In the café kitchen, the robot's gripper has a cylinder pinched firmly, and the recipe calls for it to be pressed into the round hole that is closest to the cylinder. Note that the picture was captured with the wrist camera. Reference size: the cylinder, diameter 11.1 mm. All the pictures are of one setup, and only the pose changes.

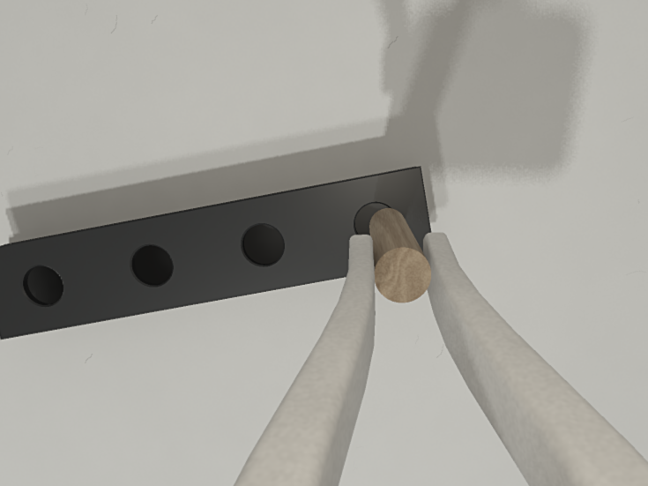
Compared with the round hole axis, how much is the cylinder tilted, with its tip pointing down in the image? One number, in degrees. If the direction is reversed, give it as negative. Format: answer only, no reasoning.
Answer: -2.9
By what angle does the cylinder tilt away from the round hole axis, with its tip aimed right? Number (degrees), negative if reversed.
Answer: -0.8
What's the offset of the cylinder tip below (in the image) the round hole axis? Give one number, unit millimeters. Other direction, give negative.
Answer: 0.0
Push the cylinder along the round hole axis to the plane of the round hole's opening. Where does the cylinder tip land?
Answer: (387, 224)
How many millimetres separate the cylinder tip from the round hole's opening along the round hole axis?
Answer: Hard to tell when looking along the axis: about 0 to 16 mm. A look from the side would help.

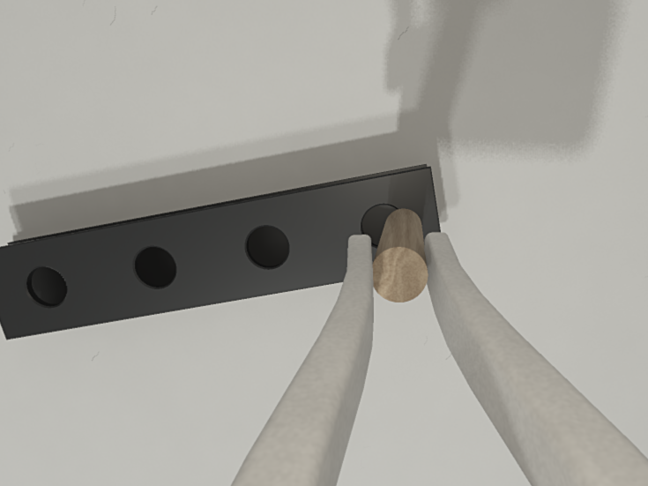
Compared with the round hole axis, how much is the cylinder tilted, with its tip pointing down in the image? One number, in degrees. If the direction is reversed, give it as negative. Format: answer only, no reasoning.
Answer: 0.1
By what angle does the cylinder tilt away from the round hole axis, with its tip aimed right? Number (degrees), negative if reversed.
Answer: 2.9
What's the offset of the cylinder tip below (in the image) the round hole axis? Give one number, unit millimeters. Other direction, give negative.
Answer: 0.0
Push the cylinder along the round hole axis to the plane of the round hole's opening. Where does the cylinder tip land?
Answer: (403, 226)
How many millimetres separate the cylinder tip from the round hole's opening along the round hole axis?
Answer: Hard to tell when looking along the axis: about 0 to 9 mm. A look from the side would help.

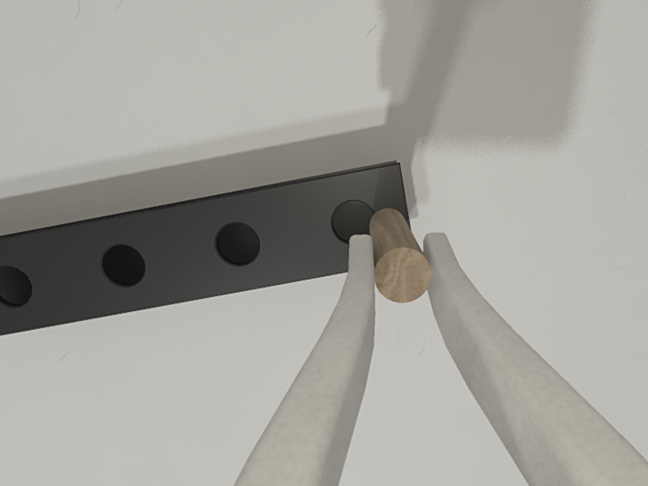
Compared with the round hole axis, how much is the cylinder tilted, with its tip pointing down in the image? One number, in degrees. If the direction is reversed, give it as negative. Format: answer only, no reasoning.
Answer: 0.0
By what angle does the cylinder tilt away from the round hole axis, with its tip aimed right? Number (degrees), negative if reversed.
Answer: 0.0
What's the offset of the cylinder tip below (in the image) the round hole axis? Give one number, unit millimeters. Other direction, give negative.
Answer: 0.9
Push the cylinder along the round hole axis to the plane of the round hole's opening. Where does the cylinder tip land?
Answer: (387, 225)
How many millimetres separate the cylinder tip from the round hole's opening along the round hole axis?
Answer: Hard to tell when looking along the axis: about 0 to 11 mm. A look from the side would help.

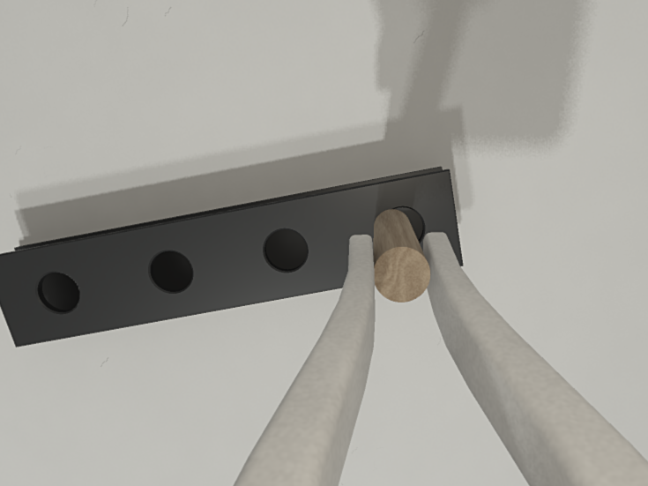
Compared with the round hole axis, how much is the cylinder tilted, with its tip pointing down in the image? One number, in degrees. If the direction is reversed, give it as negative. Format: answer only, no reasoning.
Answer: 0.4
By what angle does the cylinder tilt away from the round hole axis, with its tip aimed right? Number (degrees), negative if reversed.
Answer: 1.4
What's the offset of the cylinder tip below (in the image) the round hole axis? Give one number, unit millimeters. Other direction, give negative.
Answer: -0.7
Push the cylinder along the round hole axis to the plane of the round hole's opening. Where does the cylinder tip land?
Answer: (391, 226)
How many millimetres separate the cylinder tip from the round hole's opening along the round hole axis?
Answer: Hard to tell when looking along the axis: about 0 to 10 mm. A look from the side would help.

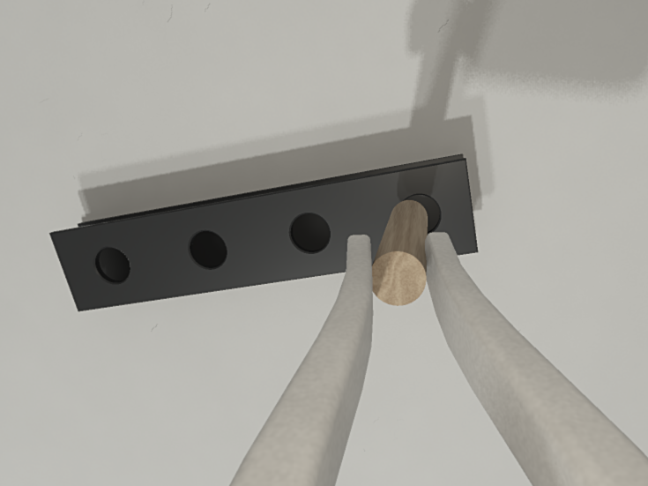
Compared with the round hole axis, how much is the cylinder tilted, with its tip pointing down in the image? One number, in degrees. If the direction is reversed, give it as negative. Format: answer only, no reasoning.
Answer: 0.0
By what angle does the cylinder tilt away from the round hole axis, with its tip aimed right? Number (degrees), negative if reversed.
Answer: 0.0
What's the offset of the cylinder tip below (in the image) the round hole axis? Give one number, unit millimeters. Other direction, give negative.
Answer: -1.1
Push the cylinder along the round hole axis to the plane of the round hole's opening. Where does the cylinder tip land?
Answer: (410, 212)
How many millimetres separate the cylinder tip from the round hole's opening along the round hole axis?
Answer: Hard to tell when looking along the axis: about 2 to 20 mm. A look from the side would help.

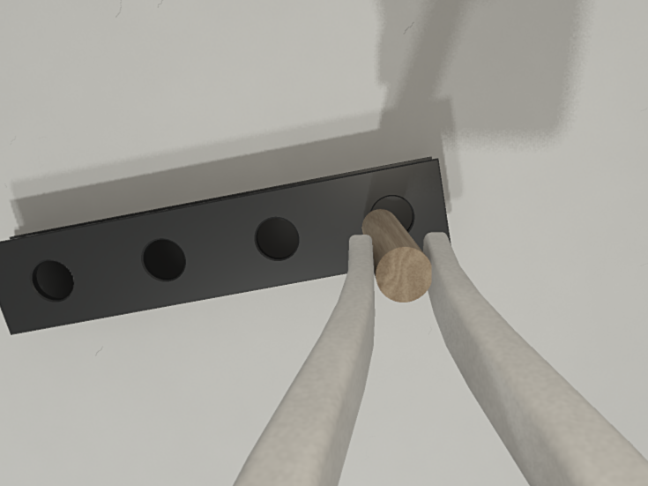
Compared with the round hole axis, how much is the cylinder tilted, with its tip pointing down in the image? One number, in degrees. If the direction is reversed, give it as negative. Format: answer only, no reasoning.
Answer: 0.4
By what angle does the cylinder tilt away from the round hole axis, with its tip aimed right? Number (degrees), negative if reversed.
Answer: -2.5
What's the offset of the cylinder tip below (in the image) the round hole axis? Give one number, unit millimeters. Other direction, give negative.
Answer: 2.3
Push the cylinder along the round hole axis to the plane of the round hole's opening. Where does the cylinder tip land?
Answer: (379, 225)
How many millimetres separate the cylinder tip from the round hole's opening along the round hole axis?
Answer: Hard to tell when looking along the axis: about 0 to 14 mm. A look from the side would help.

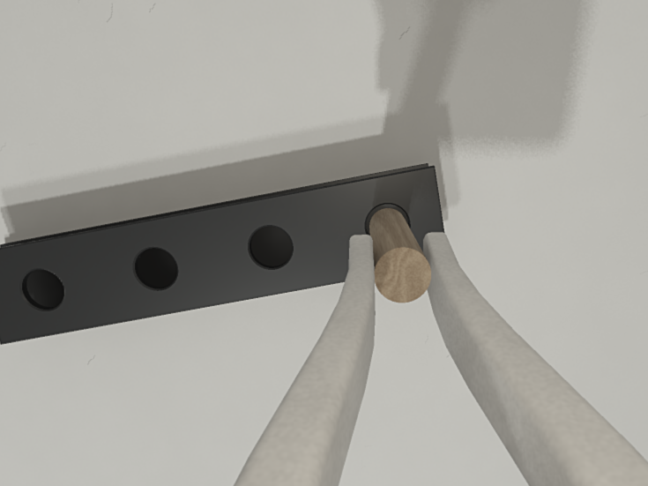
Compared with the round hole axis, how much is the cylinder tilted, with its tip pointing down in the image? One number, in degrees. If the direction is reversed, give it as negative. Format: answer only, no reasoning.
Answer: 0.0
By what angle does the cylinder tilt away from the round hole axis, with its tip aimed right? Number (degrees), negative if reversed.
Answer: 0.0
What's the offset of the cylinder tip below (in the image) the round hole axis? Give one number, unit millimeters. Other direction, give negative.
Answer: 0.0
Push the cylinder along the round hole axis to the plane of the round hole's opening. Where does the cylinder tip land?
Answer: (387, 225)
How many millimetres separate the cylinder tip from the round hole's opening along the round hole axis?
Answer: Hard to tell when looking along the axis: about 0 to 10 mm. A look from the side would help.
